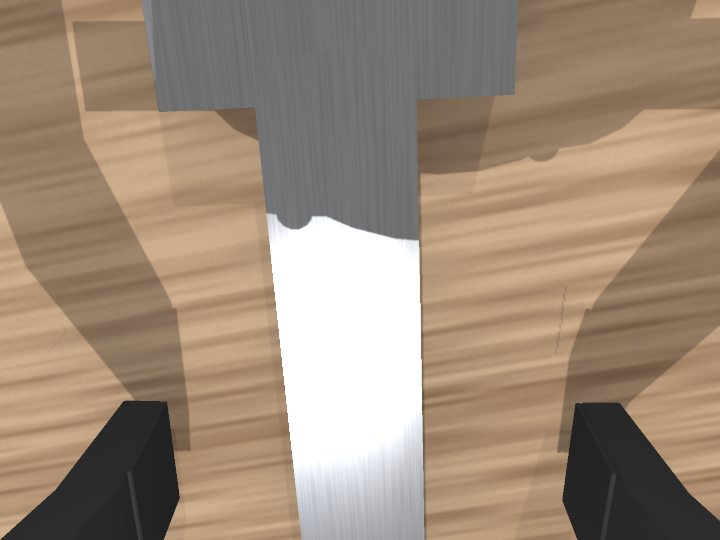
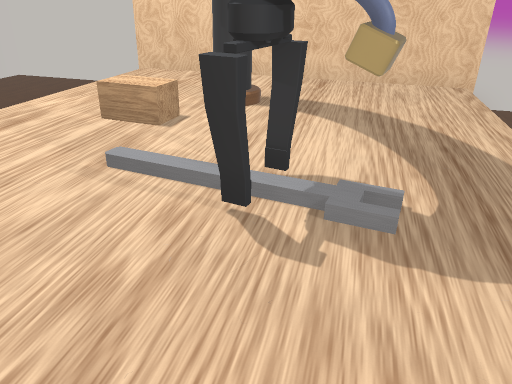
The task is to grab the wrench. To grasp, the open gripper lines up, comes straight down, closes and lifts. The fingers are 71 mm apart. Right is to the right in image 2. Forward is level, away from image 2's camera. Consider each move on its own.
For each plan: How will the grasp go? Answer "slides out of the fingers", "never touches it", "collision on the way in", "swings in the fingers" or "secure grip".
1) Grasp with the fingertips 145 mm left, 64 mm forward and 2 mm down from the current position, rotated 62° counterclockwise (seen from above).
collision on the way in
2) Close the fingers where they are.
secure grip
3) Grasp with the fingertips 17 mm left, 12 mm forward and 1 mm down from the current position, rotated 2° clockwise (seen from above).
secure grip
